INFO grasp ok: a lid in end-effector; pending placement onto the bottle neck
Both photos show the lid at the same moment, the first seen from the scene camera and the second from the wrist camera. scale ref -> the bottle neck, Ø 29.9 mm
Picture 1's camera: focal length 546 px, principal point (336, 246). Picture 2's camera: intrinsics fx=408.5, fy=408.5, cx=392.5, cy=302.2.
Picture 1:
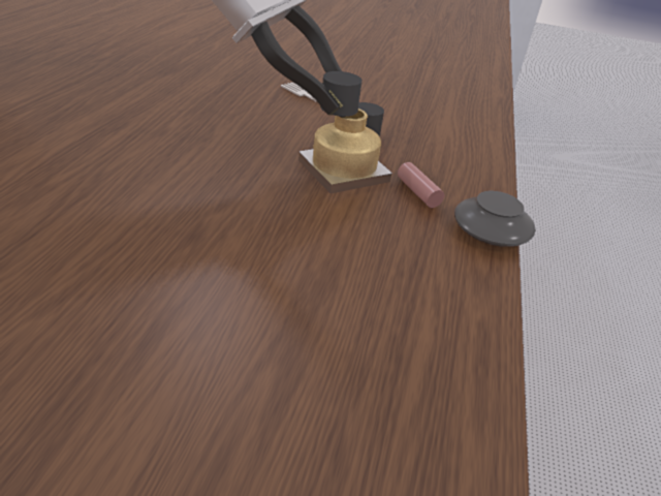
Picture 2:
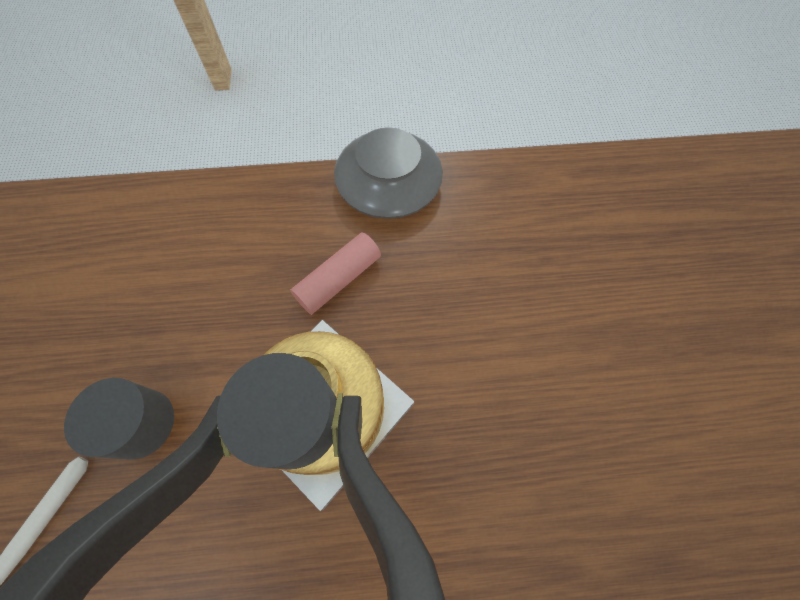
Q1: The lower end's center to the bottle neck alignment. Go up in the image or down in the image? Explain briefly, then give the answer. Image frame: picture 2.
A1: Lower end at (294, 419), bottle neck at (300, 386)
Gap along the axis ≈ 1.0 mm
Pushed straight on, it lands at (294, 419)
Its miss has a component of 33.3 px down in the image
Scale that way ≈ 2.59 px/mm
Offset = 33.3 / 2.59 = 12.9 mm
So: up

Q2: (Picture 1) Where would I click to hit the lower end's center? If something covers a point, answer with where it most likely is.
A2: (339, 108)

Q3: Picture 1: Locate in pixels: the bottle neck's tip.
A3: (351, 113)

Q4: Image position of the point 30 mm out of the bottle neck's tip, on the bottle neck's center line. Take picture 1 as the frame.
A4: (355, 81)

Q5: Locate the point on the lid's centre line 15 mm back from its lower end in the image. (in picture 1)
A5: (340, 93)

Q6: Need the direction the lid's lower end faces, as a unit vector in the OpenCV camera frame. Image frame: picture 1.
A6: [-0.11, 0.80, 0.60]

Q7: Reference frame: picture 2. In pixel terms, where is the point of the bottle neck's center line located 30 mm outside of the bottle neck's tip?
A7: (281, 367)

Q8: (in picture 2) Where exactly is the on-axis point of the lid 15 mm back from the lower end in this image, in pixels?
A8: (284, 413)

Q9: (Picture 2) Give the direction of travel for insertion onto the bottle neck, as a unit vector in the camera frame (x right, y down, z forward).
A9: [0.00, 0.39, 0.92]

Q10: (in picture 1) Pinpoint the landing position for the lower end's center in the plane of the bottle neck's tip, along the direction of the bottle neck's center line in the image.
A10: (339, 109)
